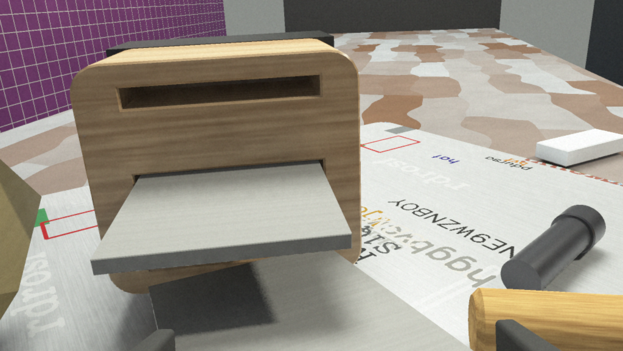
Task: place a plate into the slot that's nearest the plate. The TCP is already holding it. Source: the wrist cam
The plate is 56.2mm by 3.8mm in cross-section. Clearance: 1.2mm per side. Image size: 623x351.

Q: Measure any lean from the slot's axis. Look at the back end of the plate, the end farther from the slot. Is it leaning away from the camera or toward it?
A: Toward it
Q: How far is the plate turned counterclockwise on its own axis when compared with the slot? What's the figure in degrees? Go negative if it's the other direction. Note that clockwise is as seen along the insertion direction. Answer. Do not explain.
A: 0
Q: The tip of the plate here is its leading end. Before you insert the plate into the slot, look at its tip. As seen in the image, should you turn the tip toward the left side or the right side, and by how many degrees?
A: The right side, 15 degrees
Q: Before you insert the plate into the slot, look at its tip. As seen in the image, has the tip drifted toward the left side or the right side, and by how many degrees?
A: The left side, 15 degrees
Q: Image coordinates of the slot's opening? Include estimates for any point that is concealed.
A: (239, 252)
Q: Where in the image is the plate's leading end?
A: (243, 269)
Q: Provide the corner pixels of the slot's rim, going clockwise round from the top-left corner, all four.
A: (147, 253), (326, 235), (327, 251), (150, 269)
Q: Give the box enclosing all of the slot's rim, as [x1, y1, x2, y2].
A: [147, 235, 327, 269]
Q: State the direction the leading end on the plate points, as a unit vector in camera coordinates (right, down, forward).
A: [-0.39, -0.17, 0.91]
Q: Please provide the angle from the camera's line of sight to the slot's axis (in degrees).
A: 28
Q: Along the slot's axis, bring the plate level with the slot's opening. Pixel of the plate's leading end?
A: (243, 251)
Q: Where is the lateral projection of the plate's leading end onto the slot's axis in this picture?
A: (239, 270)
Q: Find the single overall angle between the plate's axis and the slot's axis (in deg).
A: 18
